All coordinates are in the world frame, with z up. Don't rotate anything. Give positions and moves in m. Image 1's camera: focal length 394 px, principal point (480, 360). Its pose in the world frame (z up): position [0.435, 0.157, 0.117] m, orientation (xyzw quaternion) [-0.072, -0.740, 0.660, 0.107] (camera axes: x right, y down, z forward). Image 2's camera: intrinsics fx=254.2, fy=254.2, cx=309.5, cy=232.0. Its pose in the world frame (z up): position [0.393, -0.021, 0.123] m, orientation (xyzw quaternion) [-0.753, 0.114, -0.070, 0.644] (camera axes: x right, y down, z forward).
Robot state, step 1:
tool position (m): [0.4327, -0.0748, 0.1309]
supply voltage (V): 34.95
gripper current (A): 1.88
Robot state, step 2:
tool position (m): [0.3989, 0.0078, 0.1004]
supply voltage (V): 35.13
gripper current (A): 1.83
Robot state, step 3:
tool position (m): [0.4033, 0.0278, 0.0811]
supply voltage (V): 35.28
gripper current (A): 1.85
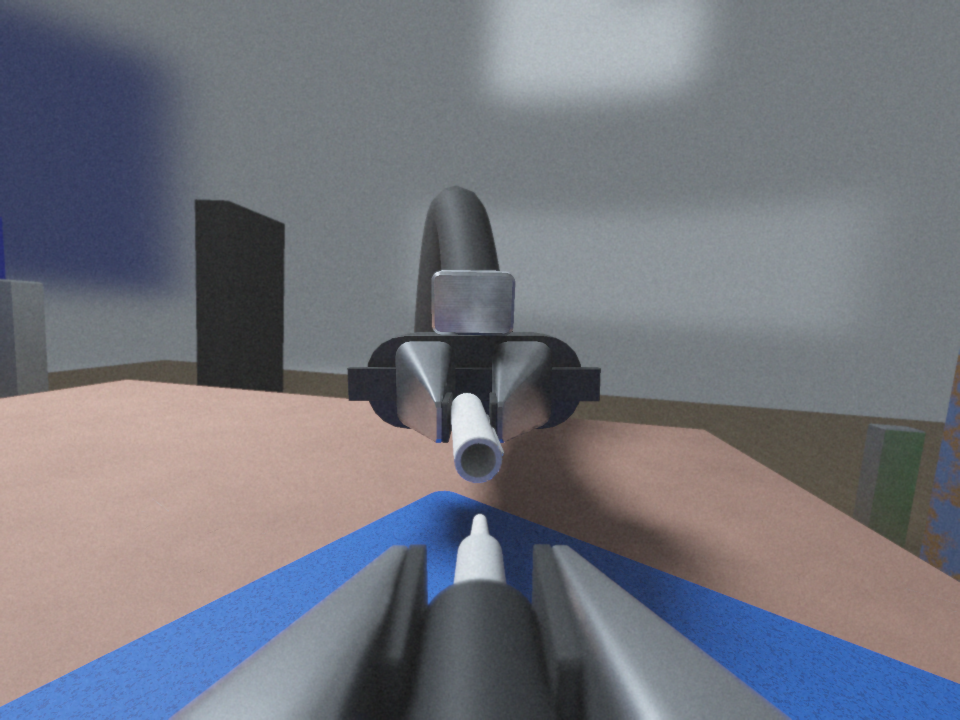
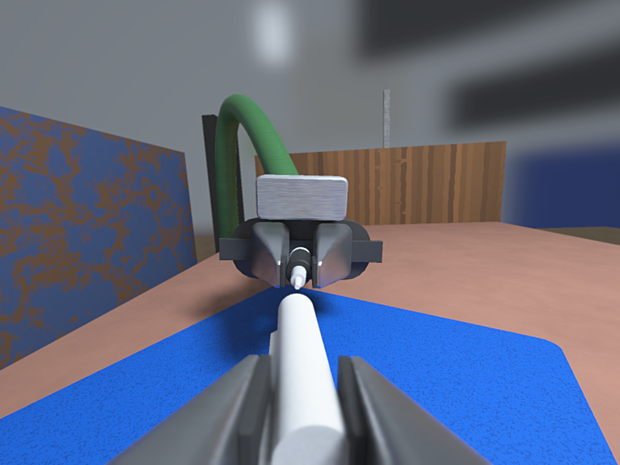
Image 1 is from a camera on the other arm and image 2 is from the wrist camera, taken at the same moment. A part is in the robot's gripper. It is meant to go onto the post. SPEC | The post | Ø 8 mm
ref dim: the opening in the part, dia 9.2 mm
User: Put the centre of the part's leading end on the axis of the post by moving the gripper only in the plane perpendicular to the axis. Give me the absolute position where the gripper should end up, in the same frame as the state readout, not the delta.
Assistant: [0.4029, 0.0279, 0.0809]

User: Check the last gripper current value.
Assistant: 1.85 A

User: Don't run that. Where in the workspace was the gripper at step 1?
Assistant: [0.4327, -0.0748, 0.1309]

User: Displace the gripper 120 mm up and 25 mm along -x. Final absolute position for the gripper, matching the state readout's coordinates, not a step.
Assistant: [0.3783, 0.0278, 0.2011]
